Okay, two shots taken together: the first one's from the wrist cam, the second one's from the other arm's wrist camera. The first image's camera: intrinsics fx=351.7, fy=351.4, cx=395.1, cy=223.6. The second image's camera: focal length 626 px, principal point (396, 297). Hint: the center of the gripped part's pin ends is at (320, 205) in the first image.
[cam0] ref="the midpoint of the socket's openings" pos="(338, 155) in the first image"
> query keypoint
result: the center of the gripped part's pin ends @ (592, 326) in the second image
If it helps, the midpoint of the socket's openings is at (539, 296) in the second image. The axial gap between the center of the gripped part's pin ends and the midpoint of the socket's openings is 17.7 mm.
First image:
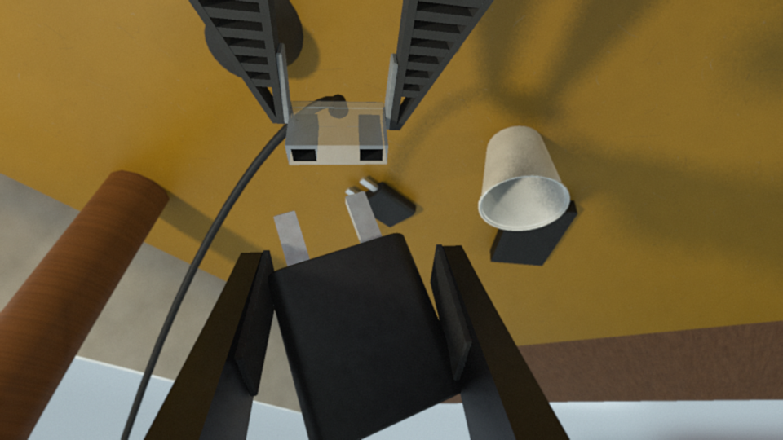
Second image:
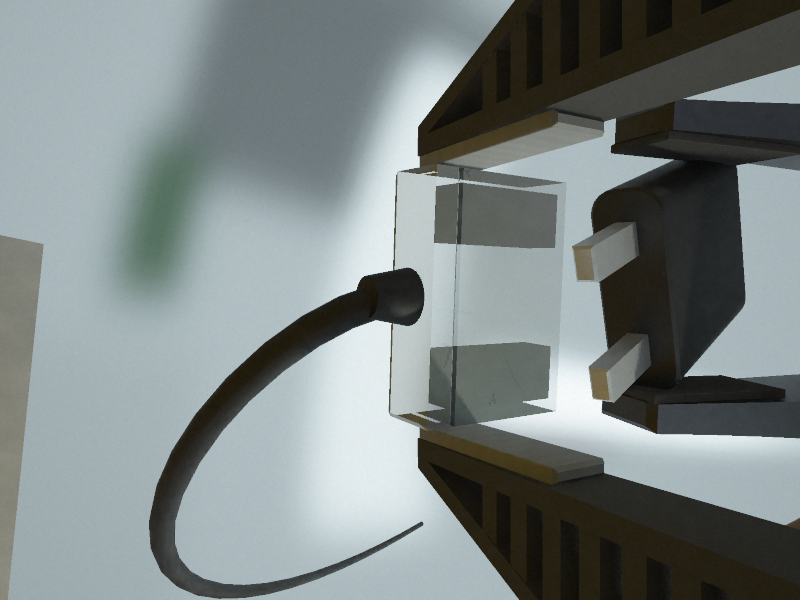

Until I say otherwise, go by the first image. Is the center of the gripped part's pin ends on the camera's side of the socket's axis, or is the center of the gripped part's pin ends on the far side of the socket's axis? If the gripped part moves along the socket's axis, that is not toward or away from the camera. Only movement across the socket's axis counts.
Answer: far side

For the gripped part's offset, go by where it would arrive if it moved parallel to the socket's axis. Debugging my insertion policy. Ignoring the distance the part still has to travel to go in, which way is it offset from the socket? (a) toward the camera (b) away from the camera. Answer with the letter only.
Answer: b

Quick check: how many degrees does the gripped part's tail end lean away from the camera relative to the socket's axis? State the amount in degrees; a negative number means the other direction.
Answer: 11.5

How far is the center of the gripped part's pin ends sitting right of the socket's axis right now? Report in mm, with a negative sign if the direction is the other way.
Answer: -5

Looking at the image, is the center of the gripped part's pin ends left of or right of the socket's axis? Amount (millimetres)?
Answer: left, 5 mm

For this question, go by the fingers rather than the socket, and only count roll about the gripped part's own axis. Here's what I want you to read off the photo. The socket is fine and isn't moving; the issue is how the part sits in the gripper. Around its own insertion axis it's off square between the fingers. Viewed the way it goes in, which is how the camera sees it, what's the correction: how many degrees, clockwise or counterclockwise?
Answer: 2.0 degrees counterclockwise

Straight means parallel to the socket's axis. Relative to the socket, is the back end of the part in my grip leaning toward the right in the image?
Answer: Yes

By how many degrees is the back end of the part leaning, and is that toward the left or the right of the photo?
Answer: 18.4°, toward the right.
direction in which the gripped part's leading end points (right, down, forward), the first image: [-0.36, -0.87, 0.33]
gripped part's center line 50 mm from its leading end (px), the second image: (691, 250)
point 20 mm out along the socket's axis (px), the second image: (623, 296)
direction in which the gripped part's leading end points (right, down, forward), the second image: [-0.66, 0.31, -0.68]
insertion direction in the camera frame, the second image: [-0.83, 0.00, -0.56]
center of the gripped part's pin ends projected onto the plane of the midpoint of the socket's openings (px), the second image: (517, 330)
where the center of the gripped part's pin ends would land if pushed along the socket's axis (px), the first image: (322, 164)

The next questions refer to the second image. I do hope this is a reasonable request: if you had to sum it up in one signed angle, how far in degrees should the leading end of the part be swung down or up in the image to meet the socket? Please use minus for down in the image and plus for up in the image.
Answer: +18.5°

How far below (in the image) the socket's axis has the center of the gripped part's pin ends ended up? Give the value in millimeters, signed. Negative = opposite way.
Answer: 5

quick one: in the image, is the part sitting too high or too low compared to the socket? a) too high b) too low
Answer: b
